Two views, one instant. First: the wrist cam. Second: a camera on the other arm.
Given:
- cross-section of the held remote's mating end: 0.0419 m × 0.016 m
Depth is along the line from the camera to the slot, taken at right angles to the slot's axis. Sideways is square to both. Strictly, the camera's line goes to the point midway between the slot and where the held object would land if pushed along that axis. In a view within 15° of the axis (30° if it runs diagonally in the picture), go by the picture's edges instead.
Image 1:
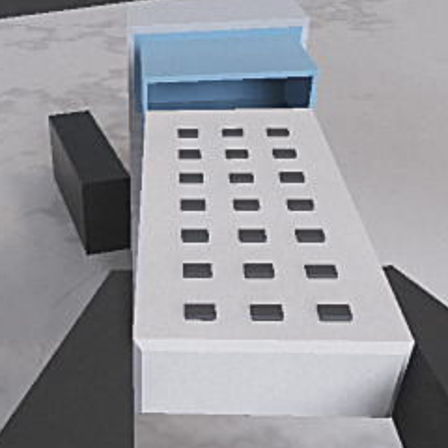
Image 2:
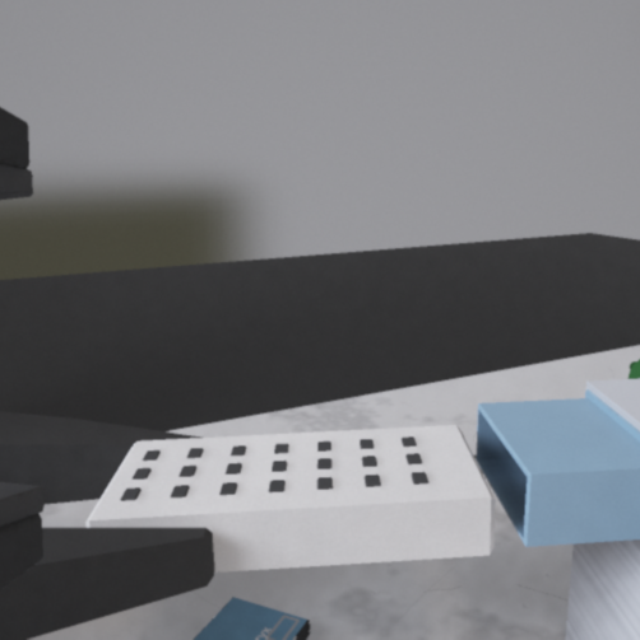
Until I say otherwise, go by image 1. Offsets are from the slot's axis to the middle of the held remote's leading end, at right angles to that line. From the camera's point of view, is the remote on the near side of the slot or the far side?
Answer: The far side.
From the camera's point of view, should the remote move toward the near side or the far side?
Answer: Toward the near side.
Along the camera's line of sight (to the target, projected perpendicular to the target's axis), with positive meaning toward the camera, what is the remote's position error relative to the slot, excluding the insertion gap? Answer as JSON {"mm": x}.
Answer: {"mm": -4.3}
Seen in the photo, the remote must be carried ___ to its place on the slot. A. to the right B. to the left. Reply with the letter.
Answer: A
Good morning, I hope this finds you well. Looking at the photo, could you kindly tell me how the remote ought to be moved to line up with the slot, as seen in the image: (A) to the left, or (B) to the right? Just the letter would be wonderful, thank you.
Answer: B
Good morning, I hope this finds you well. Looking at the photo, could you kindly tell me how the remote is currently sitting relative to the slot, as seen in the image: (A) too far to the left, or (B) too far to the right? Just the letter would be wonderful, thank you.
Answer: A
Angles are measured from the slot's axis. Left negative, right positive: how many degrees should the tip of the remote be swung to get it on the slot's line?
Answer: -2°
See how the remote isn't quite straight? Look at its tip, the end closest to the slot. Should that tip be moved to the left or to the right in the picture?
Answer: Left
